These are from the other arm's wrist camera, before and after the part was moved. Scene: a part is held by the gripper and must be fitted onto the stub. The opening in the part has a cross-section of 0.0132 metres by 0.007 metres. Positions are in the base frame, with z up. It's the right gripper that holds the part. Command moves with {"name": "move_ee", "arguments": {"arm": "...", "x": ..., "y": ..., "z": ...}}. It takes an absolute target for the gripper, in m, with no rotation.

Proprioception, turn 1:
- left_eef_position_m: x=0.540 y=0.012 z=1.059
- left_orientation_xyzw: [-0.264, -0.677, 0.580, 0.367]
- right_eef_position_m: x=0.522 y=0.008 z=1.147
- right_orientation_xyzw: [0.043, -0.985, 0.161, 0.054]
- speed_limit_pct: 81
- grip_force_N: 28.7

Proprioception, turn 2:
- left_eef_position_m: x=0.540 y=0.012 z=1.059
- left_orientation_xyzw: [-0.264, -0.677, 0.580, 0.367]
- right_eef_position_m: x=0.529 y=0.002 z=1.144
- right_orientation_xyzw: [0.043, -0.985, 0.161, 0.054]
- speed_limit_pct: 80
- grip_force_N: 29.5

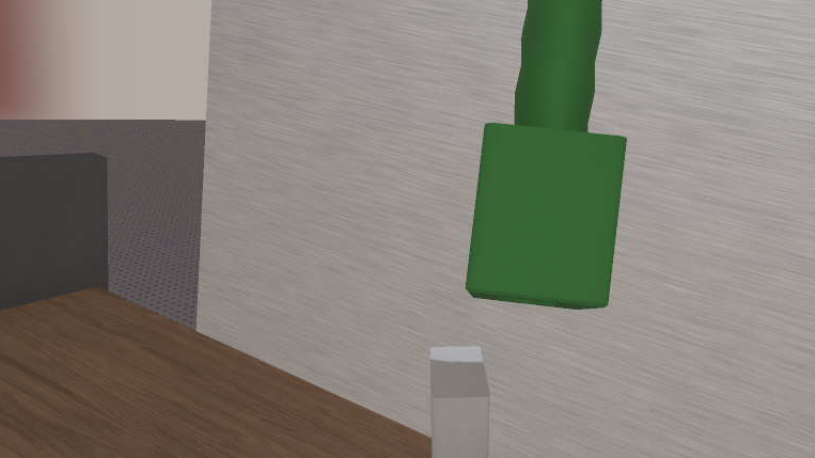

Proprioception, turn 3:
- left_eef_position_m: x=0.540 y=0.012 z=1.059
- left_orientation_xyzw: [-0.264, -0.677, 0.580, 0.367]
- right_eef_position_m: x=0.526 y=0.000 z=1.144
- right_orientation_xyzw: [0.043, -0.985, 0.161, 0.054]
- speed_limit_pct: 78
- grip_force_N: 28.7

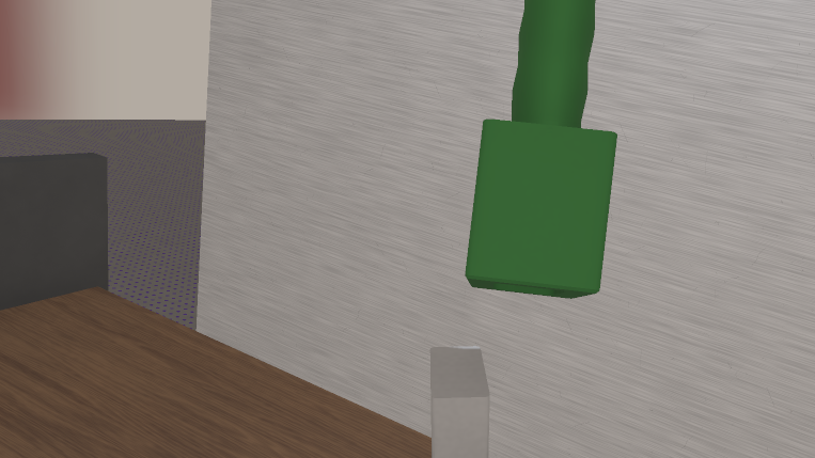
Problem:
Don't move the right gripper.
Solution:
{"name": "move_ee", "arguments": {"arm": "right", "x": 0.526, "y": 0.000, "z": 1.144}}
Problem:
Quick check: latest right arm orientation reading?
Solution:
[0.043, -0.985, 0.161, 0.054]
